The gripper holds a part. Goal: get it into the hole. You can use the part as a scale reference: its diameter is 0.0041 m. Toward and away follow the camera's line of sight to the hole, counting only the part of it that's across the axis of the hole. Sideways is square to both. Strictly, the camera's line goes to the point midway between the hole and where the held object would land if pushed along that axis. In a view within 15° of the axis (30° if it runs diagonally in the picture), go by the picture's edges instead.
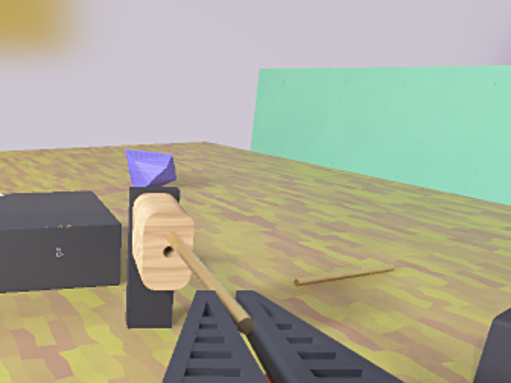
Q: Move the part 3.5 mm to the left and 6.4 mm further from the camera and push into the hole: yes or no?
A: No. Tilt the part's tail end 3° to the left and 2° nearer to the camera, pivoting on its tip. Then make that move, and slide it straight in.
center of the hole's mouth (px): (169, 252)
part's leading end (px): (172, 237)
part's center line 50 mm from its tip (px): (220, 294)
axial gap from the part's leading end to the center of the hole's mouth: 6.1 mm
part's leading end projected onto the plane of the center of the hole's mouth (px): (169, 232)
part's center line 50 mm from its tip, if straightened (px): (207, 294)
